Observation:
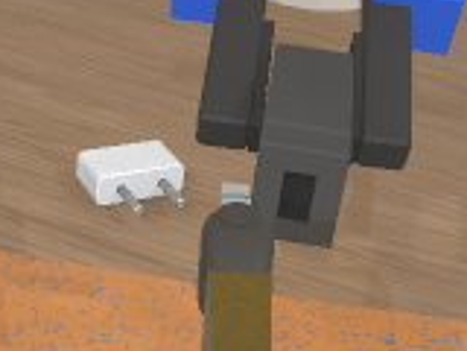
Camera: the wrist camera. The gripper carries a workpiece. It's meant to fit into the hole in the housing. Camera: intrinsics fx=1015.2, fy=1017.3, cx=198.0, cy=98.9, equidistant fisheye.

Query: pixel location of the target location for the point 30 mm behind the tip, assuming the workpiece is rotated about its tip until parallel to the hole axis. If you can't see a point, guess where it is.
[207, 338]

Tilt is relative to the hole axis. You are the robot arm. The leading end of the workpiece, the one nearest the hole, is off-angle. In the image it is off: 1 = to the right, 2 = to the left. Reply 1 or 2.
2

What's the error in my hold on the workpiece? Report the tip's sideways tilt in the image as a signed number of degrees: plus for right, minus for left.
-7°

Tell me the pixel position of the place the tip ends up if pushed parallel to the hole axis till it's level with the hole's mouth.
[247, 137]

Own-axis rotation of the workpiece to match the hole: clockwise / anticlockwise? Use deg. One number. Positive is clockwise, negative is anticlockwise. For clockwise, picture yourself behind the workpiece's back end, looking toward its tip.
2

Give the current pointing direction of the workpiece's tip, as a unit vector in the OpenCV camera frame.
[0.02, -0.45, 0.89]

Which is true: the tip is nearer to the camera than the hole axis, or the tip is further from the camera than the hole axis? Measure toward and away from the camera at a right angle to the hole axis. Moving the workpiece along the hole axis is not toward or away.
nearer

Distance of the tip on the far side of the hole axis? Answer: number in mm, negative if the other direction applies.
-11

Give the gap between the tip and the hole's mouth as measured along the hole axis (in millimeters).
21 mm

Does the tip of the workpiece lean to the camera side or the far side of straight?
It leans to the far side, by 4°.

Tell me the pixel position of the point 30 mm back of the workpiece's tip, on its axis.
[236, 328]

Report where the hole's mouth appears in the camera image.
[296, 197]

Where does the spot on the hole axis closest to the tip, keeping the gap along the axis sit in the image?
[288, 270]

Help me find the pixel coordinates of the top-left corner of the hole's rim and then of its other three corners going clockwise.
[285, 172], [315, 176], [306, 222], [277, 218]

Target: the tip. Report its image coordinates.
[233, 207]

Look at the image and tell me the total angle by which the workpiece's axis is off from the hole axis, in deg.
8°
